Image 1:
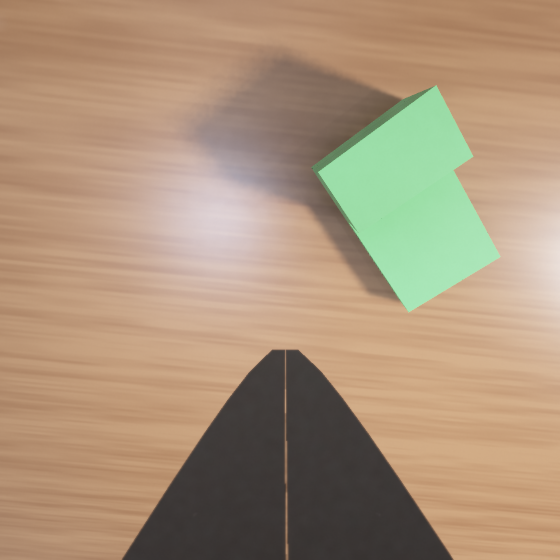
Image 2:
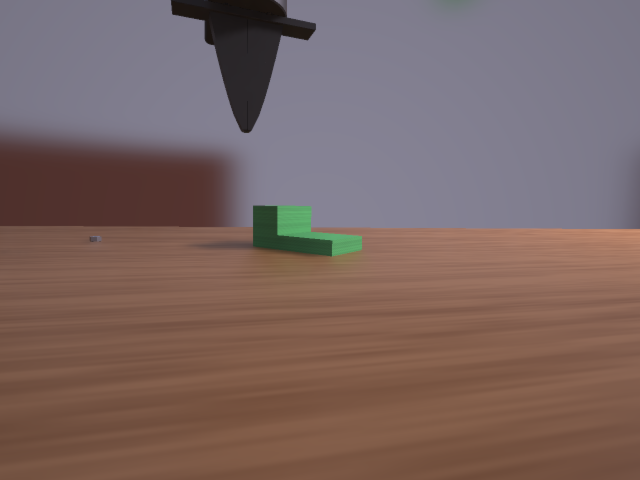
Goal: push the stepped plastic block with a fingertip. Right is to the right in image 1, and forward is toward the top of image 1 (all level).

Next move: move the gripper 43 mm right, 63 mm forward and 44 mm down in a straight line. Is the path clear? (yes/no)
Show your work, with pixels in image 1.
Path of the gripper's tip: (285, 359) to (400, 148)
Height above the table: 106 mm to 62 mm
Nothing is in the way.
Answer: yes
